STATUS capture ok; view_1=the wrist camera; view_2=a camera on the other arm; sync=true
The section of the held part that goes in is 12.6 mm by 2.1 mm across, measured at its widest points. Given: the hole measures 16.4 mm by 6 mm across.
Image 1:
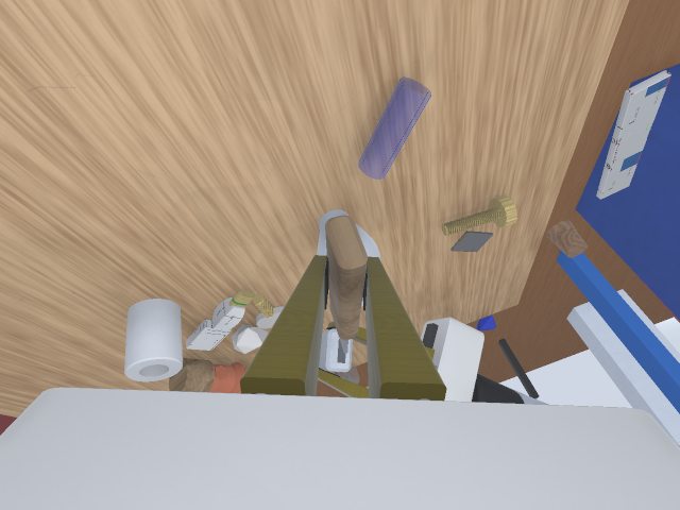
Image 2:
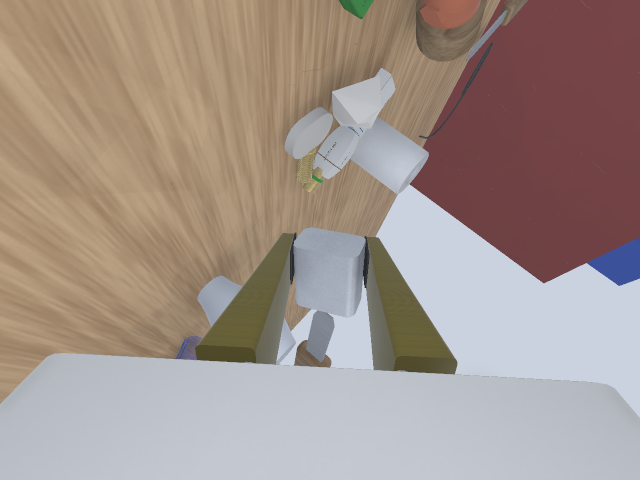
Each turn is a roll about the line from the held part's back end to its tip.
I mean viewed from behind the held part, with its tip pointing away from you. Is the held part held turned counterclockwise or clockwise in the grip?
Counterclockwise
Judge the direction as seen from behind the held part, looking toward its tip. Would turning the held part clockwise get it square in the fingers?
Yes
